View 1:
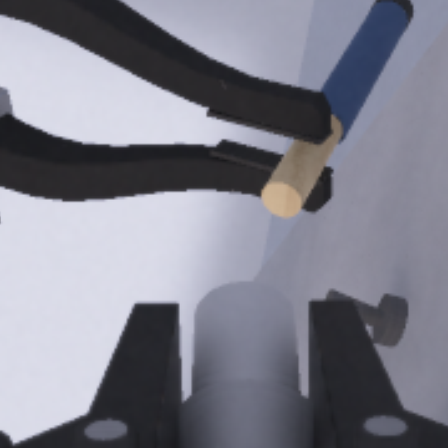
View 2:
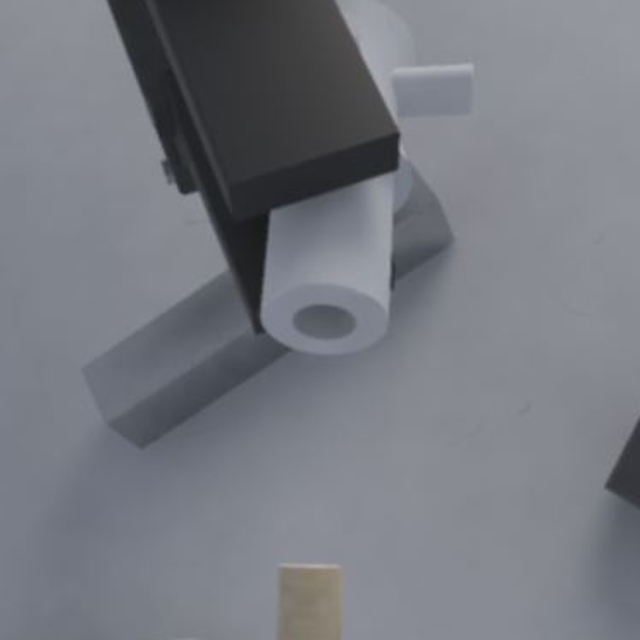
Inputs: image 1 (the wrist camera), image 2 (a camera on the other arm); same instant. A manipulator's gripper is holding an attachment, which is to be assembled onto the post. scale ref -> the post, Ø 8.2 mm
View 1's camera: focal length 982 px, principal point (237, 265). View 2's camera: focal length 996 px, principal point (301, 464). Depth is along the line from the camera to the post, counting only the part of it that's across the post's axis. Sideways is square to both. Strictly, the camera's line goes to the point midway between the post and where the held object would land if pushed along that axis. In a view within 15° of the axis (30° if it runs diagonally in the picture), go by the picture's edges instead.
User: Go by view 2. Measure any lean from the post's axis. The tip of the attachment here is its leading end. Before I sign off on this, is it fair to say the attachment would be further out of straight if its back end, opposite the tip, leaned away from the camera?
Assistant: Yes

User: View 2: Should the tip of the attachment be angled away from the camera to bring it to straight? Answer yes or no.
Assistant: yes

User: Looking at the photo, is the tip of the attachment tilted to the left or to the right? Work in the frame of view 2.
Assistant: To the left.

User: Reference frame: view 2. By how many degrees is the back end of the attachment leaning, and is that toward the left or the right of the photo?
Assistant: 2°, toward the right.

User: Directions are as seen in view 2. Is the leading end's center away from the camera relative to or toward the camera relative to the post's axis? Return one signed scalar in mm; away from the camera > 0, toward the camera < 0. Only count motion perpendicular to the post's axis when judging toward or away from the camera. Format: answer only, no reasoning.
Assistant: 4.7

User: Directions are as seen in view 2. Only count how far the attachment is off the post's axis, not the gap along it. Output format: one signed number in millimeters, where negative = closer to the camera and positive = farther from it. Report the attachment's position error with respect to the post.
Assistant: 4.7

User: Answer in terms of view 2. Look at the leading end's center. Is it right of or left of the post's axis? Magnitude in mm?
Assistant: right, 1.1 mm

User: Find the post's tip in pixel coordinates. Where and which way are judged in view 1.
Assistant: (281, 200)

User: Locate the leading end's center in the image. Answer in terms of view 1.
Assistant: (244, 317)

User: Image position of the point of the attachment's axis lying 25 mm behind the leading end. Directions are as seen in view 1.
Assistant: (246, 434)

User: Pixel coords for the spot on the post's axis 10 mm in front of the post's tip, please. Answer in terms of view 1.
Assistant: (263, 230)

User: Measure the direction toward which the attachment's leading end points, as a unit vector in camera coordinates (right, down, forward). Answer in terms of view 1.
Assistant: [-0.01, -0.67, 0.75]

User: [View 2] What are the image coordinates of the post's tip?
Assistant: (310, 565)

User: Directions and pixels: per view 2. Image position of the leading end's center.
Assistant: (324, 322)

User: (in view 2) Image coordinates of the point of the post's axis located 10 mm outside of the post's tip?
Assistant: (312, 486)

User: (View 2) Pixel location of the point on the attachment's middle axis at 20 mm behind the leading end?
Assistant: (332, 202)

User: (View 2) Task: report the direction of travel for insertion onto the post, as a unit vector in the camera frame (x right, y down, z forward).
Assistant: [-0.03, 1.00, -0.05]

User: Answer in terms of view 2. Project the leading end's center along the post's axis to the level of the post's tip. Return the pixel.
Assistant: (318, 564)

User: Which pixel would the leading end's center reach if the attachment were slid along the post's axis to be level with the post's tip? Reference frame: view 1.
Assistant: (305, 208)
